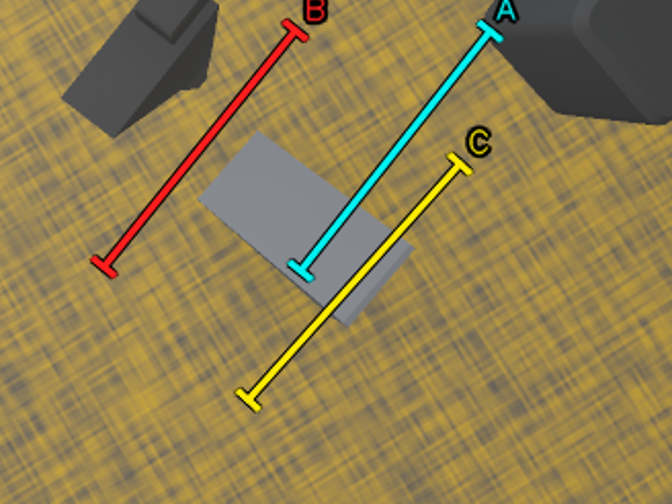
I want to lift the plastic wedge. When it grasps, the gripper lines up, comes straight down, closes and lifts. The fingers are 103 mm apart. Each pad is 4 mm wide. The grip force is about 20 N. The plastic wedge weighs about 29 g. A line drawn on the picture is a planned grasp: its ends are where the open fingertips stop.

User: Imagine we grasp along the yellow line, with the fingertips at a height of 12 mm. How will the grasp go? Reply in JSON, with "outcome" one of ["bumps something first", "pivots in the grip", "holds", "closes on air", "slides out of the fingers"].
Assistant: {"outcome": "holds"}
